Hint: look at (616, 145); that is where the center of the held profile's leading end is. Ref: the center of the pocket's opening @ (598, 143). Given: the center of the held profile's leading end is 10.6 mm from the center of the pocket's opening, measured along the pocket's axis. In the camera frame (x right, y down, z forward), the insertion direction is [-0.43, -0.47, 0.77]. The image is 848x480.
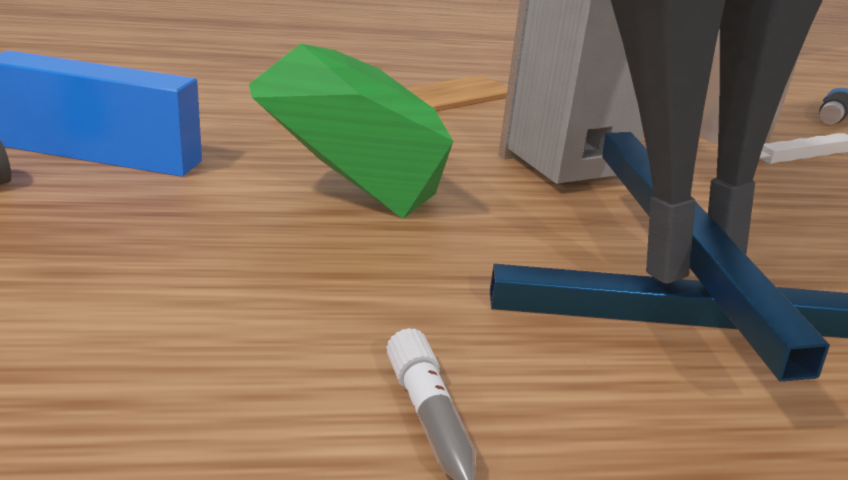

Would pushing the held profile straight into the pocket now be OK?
Not yet. Tilt the held profile's tail end 9 deg toward the top of the picture and 16 deg to the far side, pivoting on its tip. Twist it 5 deg clockwise, as seen from its tail end. Shift the held profile 2.9 mm toward the bottom of the picture and 1.9 mm to the far side. Then slide it straight in.
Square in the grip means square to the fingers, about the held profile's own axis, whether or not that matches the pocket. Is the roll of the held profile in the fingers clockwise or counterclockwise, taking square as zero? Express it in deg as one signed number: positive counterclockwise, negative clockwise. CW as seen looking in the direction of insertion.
-2
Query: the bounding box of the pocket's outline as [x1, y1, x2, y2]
[582, 127, 613, 158]
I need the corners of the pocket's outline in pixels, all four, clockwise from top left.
(588, 129), (613, 127), (607, 155), (582, 158)
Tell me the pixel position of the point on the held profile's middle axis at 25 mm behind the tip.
(642, 174)
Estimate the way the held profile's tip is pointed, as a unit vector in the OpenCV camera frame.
[-0.12, -0.50, 0.86]
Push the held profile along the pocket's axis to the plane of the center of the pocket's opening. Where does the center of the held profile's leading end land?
(599, 134)
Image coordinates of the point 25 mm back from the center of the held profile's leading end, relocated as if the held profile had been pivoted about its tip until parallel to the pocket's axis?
(663, 172)
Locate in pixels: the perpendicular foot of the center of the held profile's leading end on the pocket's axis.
(615, 153)
